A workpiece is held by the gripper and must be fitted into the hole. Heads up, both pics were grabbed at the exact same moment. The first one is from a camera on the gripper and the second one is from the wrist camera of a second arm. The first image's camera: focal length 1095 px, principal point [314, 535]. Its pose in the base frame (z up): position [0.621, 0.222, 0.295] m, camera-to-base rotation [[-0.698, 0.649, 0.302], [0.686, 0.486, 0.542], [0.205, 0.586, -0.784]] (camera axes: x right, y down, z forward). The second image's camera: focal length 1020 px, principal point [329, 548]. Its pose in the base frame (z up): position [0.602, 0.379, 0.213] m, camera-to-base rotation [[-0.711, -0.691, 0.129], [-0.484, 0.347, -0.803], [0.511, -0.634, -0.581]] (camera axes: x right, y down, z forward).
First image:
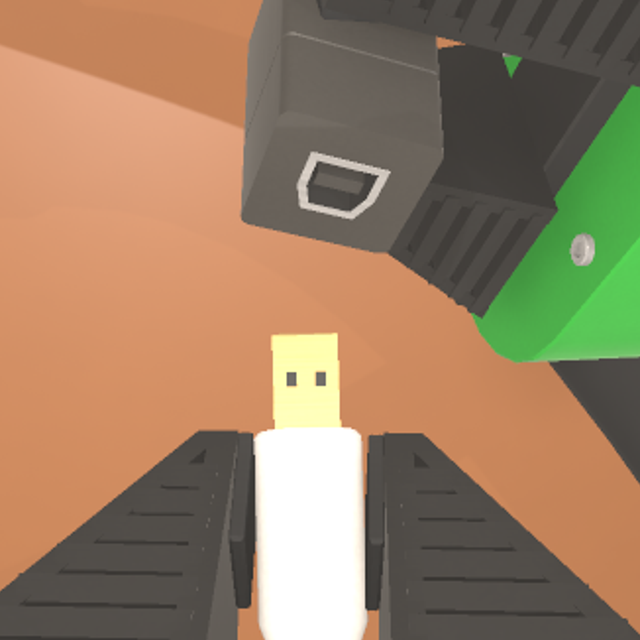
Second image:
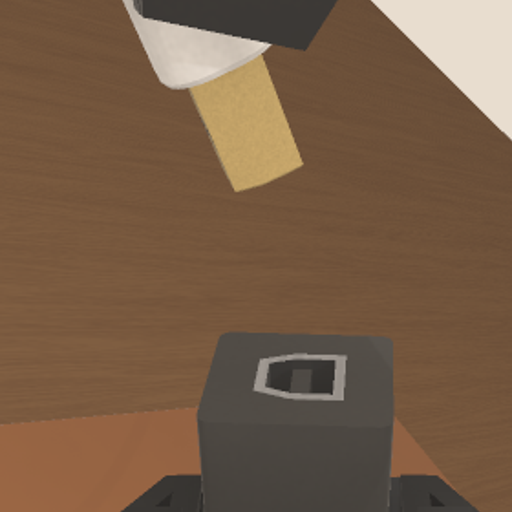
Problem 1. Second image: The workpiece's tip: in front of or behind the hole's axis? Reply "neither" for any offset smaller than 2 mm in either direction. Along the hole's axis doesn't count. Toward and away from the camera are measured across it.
Behind
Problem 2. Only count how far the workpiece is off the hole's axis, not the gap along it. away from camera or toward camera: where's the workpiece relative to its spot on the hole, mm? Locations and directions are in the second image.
away from camera, 4 mm
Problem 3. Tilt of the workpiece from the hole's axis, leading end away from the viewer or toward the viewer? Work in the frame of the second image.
Away
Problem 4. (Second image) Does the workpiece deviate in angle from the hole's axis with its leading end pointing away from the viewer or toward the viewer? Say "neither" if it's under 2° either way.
Away
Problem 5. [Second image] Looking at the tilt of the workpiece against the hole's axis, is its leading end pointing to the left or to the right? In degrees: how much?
20° right
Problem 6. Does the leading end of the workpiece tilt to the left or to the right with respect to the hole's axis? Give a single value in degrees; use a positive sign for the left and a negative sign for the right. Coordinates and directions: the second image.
-20
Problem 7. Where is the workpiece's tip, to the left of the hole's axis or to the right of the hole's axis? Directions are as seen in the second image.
Left
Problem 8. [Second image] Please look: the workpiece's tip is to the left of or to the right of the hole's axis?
Left
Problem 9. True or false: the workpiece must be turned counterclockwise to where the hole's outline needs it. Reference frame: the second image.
False
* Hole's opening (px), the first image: [338, 188]
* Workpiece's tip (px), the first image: [304, 340]
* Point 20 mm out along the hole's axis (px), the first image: [339, 312]
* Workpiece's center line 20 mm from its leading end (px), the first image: [309, 499]
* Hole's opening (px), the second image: [300, 376]
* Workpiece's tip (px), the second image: [262, 168]
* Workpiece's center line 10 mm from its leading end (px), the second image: [224, 74]
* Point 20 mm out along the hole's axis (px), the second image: [299, 200]
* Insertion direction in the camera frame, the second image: [-0.01, 0.79, 0.61]
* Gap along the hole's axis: 22 mm
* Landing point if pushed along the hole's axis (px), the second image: [268, 362]
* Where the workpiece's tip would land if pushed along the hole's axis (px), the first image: [306, 203]
